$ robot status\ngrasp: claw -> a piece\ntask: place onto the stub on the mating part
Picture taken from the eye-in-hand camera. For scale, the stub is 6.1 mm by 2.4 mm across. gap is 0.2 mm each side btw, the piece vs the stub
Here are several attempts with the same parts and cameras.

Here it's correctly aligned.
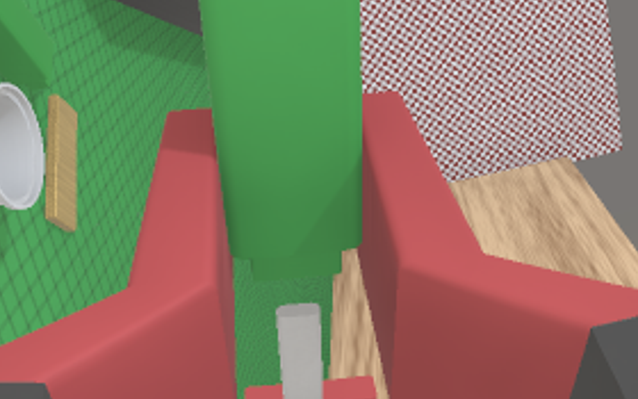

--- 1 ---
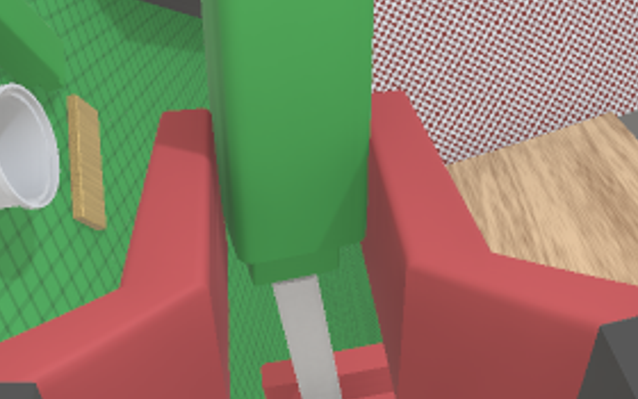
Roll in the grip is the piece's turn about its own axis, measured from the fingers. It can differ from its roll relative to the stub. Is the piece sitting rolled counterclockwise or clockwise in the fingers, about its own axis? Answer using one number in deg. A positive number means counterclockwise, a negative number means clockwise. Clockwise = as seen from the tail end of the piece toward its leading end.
11

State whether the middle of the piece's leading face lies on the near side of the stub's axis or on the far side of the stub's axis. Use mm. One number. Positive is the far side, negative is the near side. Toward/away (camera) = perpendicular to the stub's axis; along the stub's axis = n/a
0.0

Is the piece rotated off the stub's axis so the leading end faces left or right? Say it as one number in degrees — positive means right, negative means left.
-8
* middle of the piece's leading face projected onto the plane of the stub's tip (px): x=293, y=276
